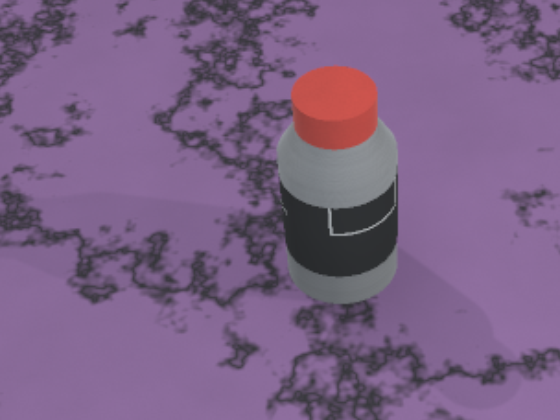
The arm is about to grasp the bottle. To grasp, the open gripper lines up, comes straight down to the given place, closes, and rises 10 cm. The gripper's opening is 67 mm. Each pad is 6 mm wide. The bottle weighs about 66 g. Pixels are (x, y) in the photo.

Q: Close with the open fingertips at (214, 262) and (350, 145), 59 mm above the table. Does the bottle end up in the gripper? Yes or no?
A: No
